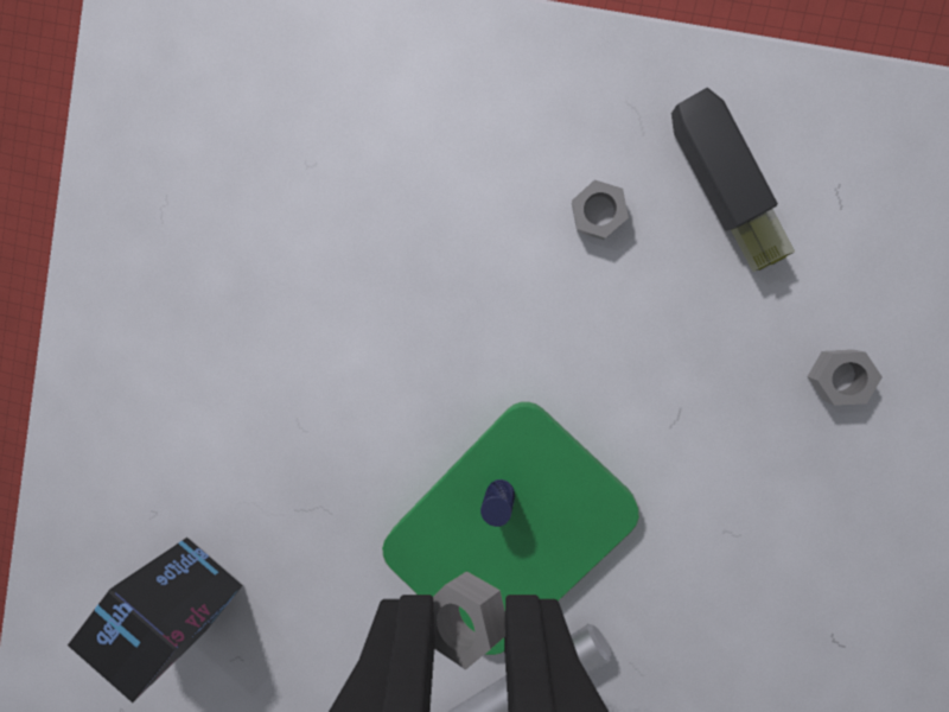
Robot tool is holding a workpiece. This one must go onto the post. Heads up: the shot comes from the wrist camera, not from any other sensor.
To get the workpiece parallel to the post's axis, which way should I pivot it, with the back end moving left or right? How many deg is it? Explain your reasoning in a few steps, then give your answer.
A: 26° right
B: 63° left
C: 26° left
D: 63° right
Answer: Leading end at (477, 611)
10 mm back along its center line: (451, 630)
If it were straight, that would be at (471, 635)
The difference has a component of 20.5 px left
At about 4.67 px/mm, that's 20.5 / 4.67 = 4.4 mm
Its back end leans asin(4.4 / 10) = 26° that way, so its leading end points right
=> A
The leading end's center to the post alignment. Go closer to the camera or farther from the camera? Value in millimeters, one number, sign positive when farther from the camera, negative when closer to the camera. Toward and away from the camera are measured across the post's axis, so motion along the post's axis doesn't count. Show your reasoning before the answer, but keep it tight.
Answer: Leading end at (477, 611), post at (495, 512)
Gap along the axis ≈ 48.8 mm
Pushed straight on, it lands at (496, 529)
Its miss has a component of 16.8 px farther from the camera
Scale that way ≈ 3.11 px/mm
Offset = 16.8 / 3.11 = 5.4 mm
=> -5.4
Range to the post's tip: 19.5 cm
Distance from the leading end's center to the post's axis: 5.6 mm
